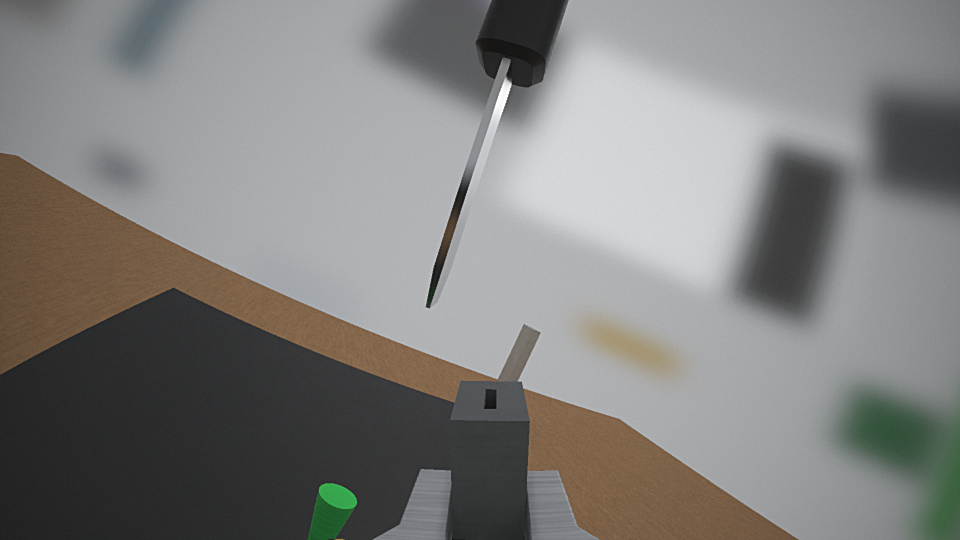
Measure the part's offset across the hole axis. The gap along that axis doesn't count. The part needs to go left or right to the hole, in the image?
Right
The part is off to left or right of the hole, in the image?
Left
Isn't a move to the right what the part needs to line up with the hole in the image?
Yes
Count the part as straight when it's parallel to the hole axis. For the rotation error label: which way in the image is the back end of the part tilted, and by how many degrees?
Right, 17°
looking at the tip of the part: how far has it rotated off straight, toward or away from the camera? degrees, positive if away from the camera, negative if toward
+4°
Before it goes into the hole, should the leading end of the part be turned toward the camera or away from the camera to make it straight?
toward
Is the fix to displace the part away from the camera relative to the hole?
Yes
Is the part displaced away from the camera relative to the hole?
No
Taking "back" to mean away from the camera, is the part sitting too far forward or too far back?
too far forward
